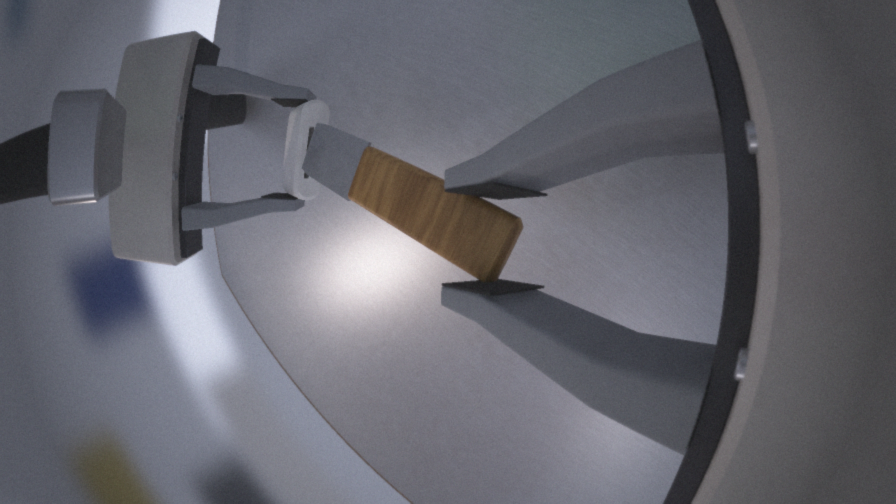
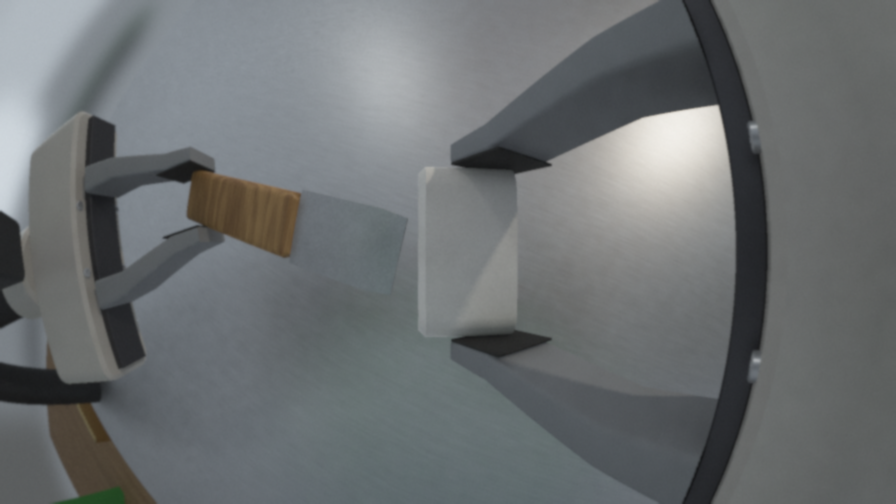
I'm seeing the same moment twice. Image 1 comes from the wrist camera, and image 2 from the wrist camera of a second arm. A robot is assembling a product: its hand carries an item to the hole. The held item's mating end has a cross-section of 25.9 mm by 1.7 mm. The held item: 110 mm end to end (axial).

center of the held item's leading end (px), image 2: [398, 257]
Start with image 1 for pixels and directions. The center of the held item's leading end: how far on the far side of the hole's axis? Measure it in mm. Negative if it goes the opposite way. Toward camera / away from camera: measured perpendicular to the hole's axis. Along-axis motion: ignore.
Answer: -2
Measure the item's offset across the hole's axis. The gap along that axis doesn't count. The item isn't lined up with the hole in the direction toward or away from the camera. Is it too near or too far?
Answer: Too near
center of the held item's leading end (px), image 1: [309, 145]
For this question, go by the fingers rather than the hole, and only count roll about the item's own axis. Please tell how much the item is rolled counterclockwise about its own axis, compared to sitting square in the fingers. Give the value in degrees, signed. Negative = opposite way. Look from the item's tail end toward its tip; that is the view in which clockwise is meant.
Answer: 3
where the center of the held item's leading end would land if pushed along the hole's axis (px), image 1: [306, 146]
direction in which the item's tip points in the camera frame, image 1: [-0.79, -0.48, 0.39]
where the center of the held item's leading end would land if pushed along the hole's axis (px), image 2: [418, 257]
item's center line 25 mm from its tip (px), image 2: [329, 236]
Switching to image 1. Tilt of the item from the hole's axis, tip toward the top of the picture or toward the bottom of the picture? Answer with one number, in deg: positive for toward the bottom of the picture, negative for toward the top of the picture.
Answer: -17
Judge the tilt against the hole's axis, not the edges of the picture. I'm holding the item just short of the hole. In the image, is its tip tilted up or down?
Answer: Up
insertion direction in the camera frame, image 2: [0.99, 0.00, 0.10]
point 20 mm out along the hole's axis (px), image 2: [353, 246]
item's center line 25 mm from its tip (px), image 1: [338, 160]
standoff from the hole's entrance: 6 mm
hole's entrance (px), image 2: [418, 246]
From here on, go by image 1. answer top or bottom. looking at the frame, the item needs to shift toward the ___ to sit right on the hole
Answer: bottom
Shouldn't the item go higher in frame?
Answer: No
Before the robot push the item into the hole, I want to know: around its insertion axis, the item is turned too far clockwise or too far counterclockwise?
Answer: Too far clockwise
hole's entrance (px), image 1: [308, 152]
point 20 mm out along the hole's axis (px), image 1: [321, 152]
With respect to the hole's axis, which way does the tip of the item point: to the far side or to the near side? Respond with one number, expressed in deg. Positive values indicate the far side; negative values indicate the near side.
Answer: -15
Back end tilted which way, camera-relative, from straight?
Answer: Away from the camera.
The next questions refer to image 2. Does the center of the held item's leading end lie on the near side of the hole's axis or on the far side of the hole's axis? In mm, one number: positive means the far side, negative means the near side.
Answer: -2
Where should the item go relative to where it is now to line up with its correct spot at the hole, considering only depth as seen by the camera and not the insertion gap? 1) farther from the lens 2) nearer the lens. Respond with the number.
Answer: 1
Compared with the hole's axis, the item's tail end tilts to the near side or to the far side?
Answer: far side
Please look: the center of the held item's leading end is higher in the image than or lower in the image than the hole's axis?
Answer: lower
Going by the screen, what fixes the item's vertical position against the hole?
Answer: Bring it higher
